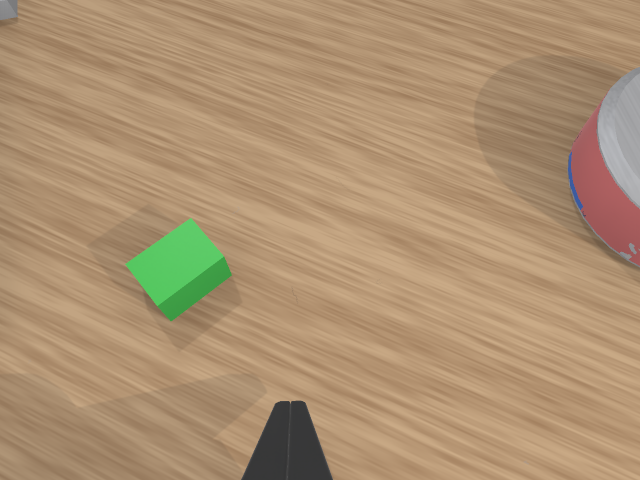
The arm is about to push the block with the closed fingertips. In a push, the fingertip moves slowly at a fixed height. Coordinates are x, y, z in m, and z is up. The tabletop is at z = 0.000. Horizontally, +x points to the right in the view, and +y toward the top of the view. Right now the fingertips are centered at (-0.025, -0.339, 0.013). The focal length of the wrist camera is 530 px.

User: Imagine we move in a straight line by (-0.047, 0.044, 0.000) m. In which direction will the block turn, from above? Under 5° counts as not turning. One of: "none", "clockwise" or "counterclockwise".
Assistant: clockwise

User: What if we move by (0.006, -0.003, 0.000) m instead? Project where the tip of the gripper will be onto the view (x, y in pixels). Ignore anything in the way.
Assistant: (308, 413)

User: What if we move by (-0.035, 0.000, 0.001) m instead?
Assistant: (182, 405)
